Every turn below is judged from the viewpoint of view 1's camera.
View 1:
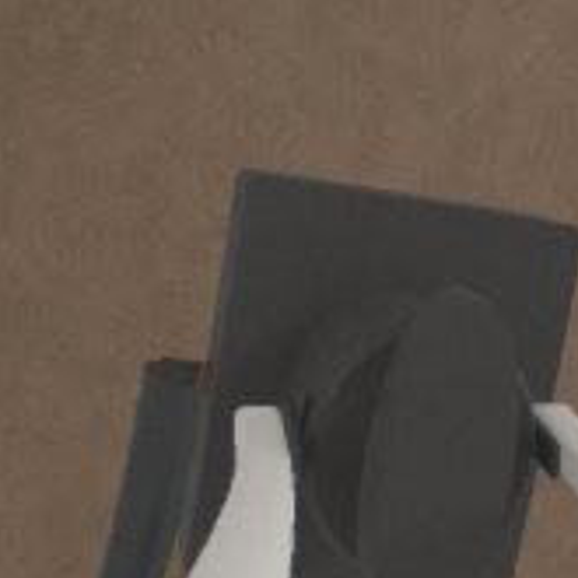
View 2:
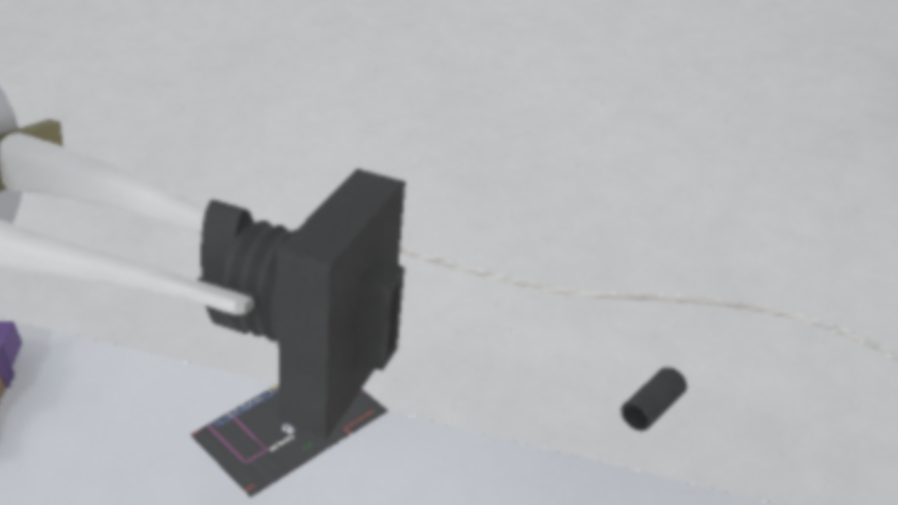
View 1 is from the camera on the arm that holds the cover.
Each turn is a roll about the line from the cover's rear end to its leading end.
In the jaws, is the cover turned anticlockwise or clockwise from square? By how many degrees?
clockwise, 9°
